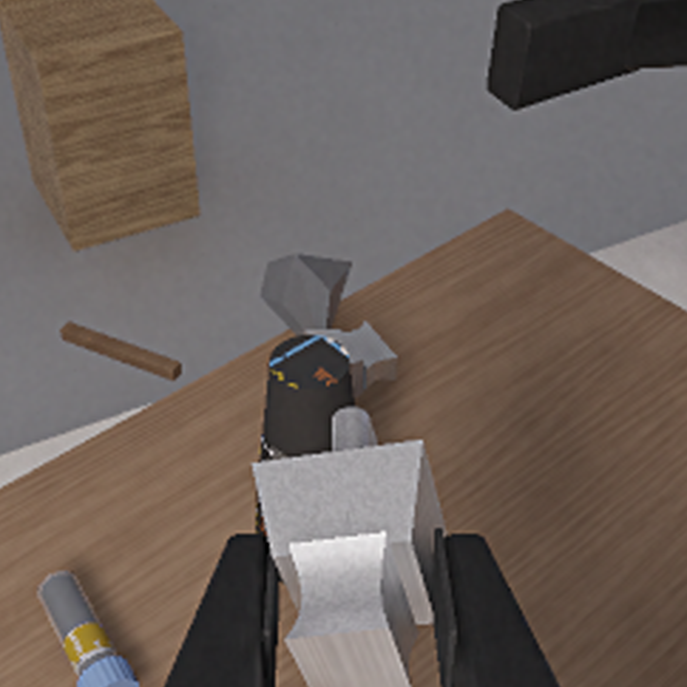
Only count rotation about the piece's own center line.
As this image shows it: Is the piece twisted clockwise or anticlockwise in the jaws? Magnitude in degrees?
Anticlockwise, 13 degrees
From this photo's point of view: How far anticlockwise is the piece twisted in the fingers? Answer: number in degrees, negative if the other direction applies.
13
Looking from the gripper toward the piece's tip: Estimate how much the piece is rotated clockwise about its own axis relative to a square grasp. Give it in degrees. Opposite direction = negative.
-13
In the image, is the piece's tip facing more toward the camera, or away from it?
Away
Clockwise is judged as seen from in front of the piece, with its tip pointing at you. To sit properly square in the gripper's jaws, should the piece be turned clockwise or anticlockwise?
Anticlockwise
